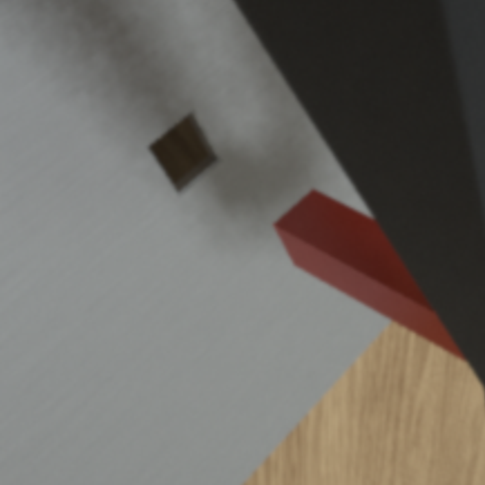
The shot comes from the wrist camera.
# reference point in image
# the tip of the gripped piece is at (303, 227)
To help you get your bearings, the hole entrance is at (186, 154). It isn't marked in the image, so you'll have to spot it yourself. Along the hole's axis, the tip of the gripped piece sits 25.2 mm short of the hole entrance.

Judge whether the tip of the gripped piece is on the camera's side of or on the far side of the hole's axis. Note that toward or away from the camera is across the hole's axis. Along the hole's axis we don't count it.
far side
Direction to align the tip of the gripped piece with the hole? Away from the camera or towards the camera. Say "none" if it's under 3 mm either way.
towards
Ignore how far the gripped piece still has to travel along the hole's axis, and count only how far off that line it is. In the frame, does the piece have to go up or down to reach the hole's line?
It has to go up in the frame.
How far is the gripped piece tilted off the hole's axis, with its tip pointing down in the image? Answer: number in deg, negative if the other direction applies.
-1
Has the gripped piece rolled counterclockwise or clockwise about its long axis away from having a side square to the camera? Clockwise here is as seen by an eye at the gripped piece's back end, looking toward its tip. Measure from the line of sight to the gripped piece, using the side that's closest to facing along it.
clockwise
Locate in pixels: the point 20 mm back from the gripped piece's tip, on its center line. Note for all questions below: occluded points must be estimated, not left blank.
(394, 276)
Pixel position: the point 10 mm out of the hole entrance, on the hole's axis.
(227, 173)
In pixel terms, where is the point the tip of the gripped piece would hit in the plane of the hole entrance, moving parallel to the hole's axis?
(199, 175)
